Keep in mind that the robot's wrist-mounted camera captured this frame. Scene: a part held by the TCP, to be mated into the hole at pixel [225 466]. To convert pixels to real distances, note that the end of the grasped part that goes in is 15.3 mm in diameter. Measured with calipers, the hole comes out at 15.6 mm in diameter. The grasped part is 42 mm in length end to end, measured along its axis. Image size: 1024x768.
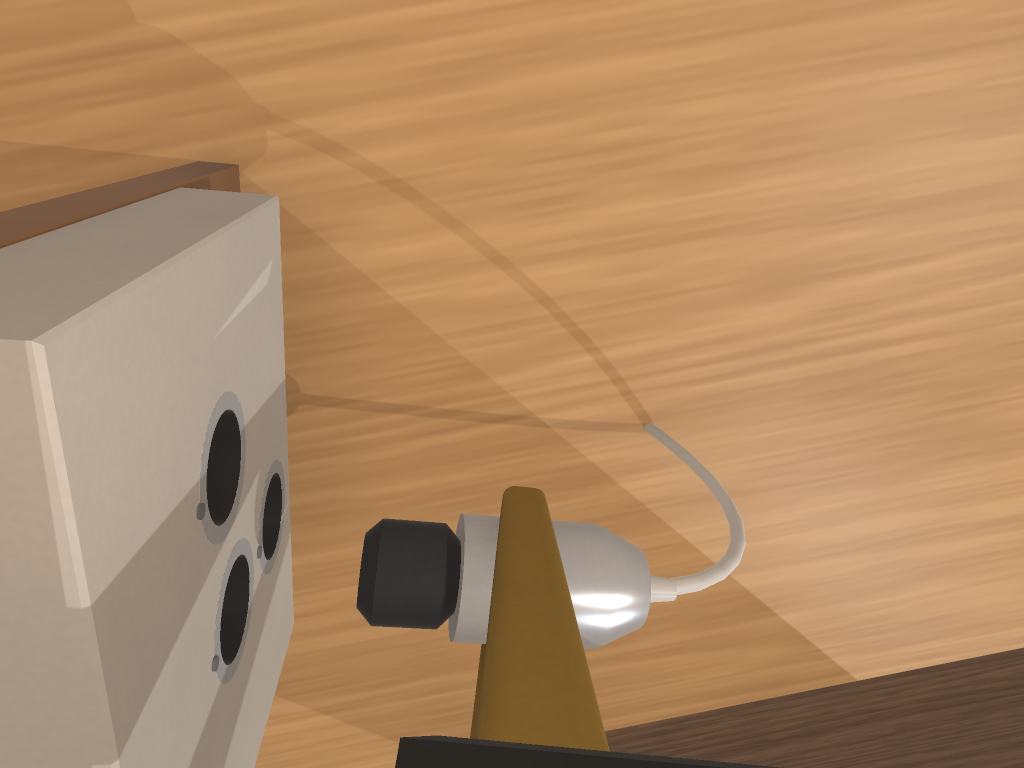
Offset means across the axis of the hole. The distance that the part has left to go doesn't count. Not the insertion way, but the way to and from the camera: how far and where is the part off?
9.1 mm too far from the camera

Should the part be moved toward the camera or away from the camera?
toward the camera

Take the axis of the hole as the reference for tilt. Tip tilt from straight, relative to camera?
2.1° toward the camera.

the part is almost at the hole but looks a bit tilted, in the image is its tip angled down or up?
its tip is angled up.

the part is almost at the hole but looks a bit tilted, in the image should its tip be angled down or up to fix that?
its tip should be angled down.

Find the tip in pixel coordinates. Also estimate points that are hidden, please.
(361, 569)

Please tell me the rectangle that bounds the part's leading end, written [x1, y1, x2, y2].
[356, 532, 366, 608]

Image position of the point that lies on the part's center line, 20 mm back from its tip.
(495, 578)

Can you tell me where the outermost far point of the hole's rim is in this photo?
(239, 471)

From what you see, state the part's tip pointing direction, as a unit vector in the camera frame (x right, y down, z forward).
[-0.98, -0.11, -0.15]

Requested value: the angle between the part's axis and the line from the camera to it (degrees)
88.0

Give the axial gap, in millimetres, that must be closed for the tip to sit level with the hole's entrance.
18.2 mm

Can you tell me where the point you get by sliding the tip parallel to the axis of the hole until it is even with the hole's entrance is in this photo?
(232, 568)

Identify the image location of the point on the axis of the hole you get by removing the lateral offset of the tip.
(362, 471)

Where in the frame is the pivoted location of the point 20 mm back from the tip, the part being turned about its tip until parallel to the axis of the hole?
(496, 571)

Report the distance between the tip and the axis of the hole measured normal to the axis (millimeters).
16.5
